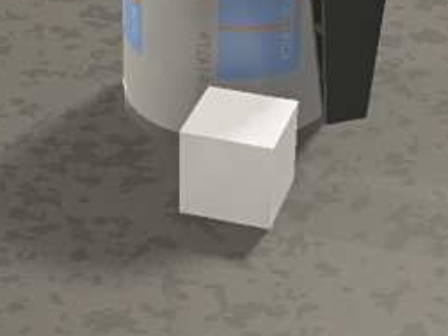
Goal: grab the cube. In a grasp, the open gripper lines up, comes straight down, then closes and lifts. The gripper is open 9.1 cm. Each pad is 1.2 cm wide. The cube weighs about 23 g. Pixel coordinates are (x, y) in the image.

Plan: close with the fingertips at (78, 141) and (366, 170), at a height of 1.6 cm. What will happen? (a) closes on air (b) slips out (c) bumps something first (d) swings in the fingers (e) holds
e
